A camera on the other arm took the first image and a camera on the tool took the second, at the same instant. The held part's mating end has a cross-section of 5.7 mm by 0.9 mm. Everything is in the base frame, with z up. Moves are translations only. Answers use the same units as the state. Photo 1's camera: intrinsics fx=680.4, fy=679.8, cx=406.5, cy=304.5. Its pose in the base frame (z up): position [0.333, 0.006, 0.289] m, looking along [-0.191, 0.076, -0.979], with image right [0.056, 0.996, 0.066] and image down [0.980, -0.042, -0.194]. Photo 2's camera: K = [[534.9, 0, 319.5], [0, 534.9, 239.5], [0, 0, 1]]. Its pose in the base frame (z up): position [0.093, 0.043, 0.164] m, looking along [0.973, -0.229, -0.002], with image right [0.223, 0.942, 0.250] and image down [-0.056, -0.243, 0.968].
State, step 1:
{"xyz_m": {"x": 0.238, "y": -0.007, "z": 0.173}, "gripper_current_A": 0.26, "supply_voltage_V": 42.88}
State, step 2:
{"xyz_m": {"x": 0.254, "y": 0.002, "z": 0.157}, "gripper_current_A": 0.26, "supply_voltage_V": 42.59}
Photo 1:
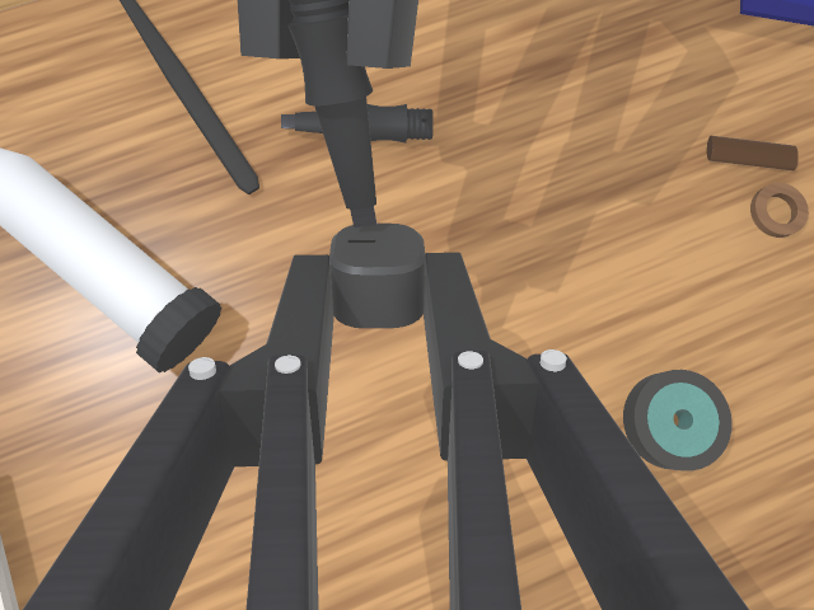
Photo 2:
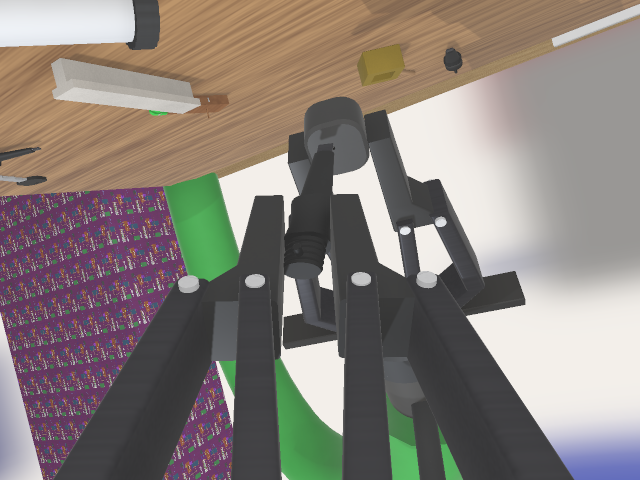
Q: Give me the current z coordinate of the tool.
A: 0.157 m
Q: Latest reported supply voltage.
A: 42.59 V
